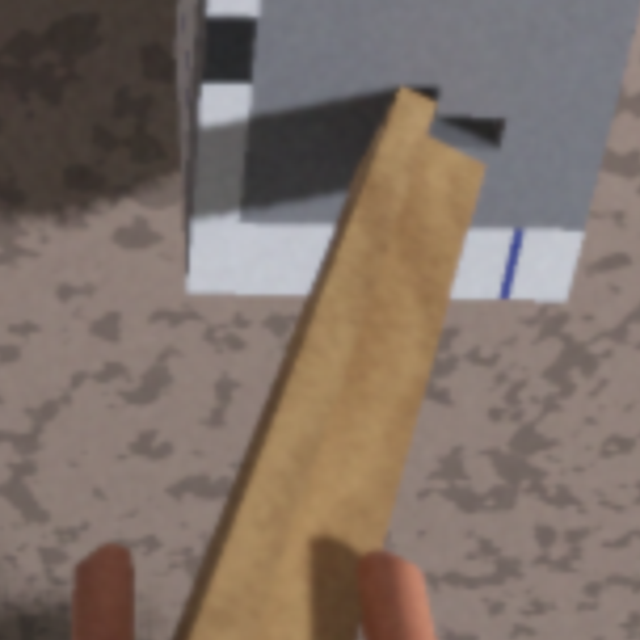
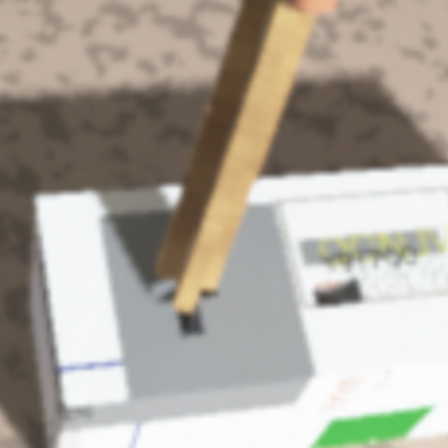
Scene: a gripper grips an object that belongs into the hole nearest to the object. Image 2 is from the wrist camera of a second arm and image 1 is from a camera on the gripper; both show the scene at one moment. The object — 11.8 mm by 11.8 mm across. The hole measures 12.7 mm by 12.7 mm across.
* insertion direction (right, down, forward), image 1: [0.02, -0.60, 0.80]
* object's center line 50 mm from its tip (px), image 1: [335, 433]
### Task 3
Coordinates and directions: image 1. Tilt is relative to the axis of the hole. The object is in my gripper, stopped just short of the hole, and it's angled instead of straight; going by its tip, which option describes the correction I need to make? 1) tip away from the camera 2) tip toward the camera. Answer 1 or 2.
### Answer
2
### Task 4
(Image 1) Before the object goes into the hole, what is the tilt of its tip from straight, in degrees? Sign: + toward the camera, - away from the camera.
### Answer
-16°
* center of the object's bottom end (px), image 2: [184, 289]
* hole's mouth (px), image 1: [445, 132]
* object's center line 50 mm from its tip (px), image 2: [262, 67]
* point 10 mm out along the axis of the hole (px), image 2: [195, 281]
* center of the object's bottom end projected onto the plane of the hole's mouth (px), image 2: [182, 296]
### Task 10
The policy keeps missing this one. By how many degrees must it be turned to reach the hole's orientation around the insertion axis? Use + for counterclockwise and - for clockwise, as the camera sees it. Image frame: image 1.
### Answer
17°
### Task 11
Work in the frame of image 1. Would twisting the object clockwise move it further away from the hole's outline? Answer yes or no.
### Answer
Yes
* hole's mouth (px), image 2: [187, 305]
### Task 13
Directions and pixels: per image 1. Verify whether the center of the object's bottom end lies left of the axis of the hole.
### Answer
yes
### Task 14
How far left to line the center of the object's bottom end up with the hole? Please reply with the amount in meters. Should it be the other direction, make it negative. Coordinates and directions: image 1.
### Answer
-0.0022
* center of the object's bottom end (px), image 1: [429, 152]
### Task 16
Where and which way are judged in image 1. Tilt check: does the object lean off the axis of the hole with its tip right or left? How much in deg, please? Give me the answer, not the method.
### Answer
right, 14°
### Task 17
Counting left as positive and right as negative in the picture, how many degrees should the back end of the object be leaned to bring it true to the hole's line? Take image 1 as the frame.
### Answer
-14°
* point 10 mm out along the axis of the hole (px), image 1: [459, 194]
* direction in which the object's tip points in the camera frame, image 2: [-0.18, 0.74, 0.64]
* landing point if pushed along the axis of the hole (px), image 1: [425, 136]
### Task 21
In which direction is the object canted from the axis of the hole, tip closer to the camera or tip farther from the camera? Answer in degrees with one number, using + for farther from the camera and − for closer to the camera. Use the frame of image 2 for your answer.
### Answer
-21
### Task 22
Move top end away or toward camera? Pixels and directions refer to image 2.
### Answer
toward
